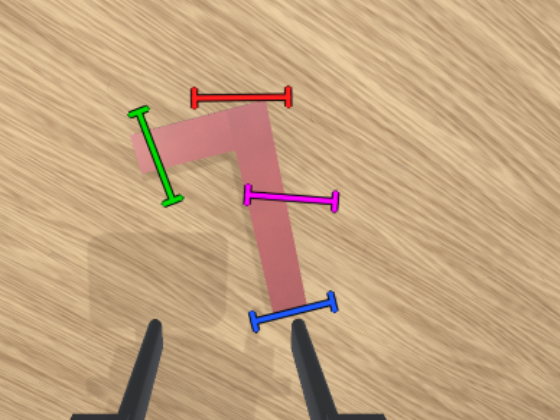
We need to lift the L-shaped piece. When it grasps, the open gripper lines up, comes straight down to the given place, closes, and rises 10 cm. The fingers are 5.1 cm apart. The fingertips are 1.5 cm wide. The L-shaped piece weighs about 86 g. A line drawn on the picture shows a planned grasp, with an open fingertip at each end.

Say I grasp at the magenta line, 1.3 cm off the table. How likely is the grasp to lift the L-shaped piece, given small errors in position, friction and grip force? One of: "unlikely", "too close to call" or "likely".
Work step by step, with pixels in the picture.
Open fingertips: (247, 194) and (335, 201)
Way in: a finger hits the L-shaped piece at (246, 187).
Answer: unlikely
